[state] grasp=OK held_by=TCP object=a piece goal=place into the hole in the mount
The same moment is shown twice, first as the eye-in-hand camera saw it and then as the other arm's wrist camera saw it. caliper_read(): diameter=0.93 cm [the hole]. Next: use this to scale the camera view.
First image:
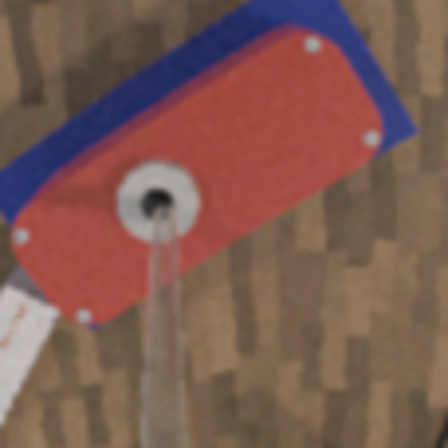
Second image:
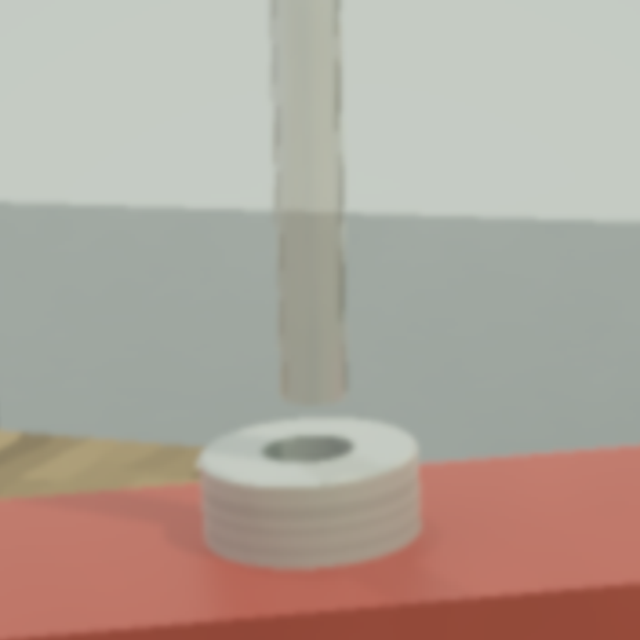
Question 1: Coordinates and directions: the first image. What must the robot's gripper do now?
Swing the piece's rear end 3° left, pivoting on its leading end. Shift the piece 2.3 mm left and 2.0 mm up in the image. Then slide it straight in.
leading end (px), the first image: (164, 217)
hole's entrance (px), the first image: (157, 204)
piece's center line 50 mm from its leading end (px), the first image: (164, 285)
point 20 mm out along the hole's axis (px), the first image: (152, 224)
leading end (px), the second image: (314, 394)
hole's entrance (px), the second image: (307, 448)
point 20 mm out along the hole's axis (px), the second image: (294, 246)
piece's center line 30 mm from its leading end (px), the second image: (306, 79)
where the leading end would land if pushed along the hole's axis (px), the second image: (317, 456)
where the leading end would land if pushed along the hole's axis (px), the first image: (166, 211)

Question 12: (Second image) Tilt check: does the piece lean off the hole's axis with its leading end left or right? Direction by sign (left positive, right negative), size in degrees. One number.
2

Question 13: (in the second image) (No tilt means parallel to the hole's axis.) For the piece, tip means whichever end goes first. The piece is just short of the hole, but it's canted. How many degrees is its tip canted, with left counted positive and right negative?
+2°

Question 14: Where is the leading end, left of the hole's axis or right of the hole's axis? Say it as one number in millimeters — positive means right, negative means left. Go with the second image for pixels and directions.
0.9
